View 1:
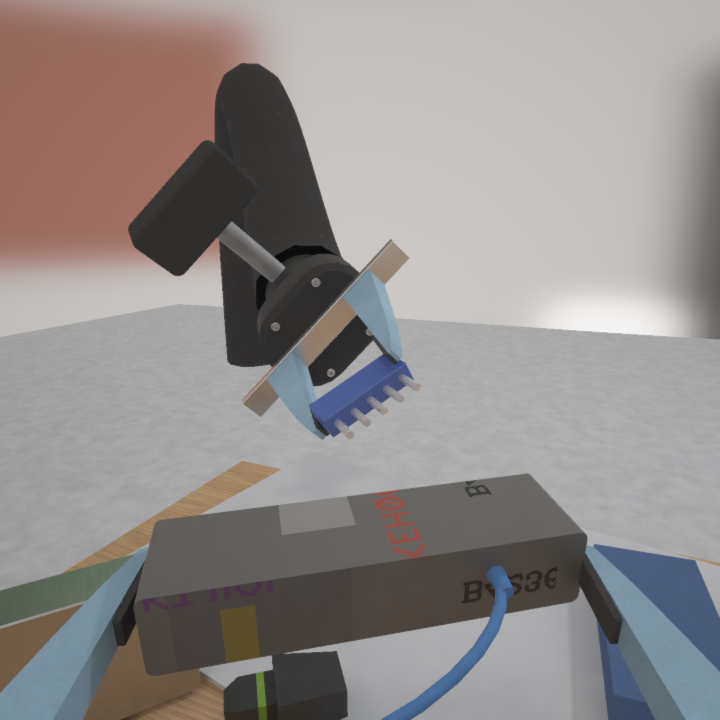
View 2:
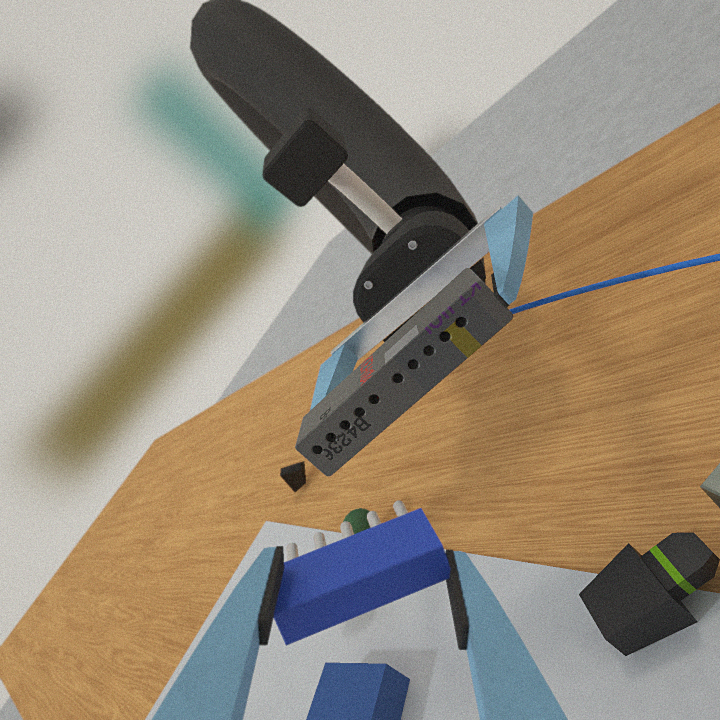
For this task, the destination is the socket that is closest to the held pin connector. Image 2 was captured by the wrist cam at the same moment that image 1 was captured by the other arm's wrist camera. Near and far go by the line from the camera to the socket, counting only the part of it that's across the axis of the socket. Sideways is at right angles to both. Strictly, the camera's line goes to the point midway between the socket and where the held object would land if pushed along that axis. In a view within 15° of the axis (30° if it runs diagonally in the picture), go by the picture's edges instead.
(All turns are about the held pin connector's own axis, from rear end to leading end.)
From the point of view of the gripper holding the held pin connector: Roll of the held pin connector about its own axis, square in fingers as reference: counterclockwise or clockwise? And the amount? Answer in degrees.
Counterclockwise, 19°
